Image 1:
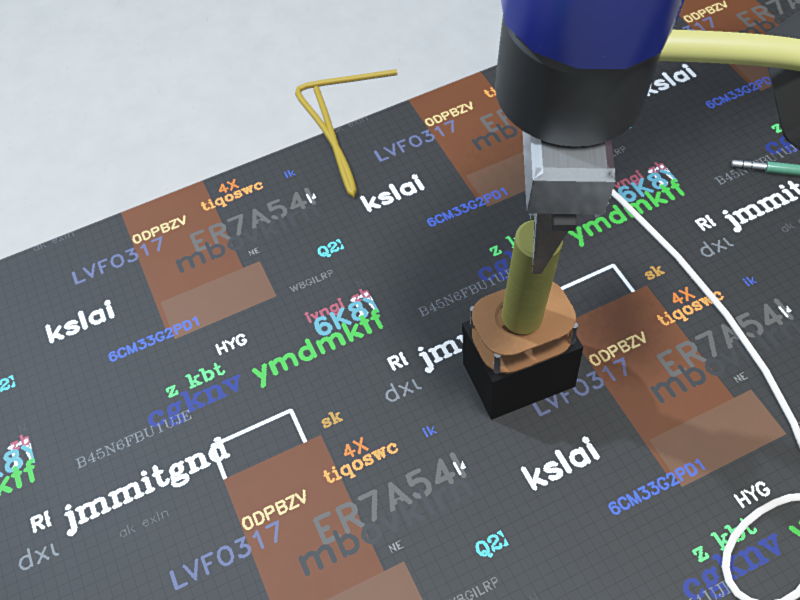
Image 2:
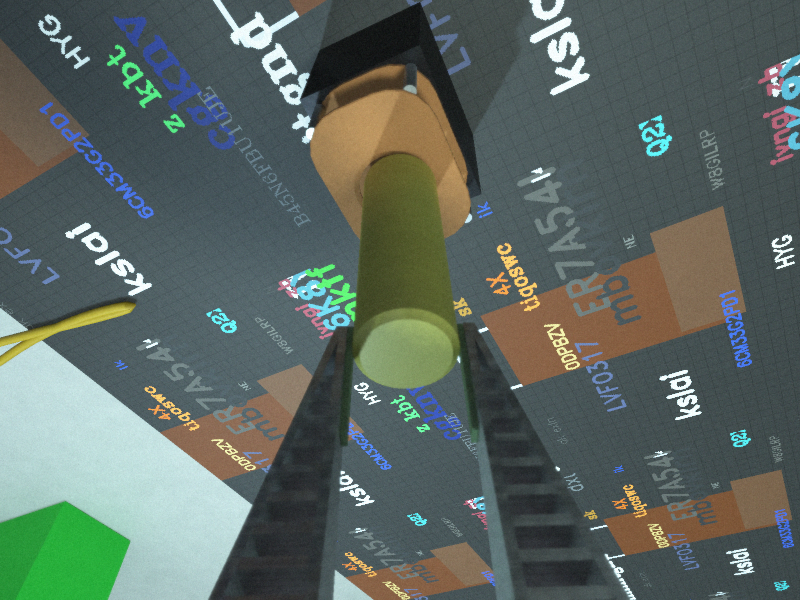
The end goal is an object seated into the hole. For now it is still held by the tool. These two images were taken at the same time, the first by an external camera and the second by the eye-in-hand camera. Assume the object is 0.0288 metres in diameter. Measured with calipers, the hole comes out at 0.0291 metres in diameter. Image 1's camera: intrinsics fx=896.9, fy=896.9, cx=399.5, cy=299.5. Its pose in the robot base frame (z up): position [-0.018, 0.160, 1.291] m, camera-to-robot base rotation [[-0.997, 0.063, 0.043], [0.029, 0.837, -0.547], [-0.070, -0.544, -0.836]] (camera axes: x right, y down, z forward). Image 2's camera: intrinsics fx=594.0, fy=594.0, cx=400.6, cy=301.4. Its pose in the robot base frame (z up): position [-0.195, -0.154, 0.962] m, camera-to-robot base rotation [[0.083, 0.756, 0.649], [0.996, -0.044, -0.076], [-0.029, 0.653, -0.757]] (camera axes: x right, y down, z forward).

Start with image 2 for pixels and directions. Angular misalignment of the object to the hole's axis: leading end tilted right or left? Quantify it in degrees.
left, 2°

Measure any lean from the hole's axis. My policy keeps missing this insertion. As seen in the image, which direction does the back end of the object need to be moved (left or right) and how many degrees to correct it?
Left, 2 degrees

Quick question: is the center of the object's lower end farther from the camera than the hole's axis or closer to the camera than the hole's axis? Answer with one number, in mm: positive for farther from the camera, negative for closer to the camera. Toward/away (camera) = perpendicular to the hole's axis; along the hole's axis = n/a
-2.5

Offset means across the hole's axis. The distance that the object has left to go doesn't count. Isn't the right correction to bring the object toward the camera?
No

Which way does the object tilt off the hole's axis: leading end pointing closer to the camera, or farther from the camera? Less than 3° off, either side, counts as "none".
farther

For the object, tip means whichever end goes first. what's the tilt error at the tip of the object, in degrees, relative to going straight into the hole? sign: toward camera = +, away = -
-4°
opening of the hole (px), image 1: (518, 316)
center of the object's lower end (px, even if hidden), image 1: (521, 317)
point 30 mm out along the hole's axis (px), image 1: (520, 293)
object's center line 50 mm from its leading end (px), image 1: (530, 280)
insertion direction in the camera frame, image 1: [0.07, 0.54, 0.84]
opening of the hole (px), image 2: (395, 188)
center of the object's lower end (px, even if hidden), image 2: (400, 186)
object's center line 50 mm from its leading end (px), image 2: (402, 253)
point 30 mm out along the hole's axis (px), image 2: (392, 230)
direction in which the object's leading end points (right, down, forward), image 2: [-0.02, -0.61, 0.80]
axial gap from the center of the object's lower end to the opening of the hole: 2.1 mm
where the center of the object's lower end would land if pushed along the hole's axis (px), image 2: (400, 183)
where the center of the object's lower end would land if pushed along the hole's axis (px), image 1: (521, 319)
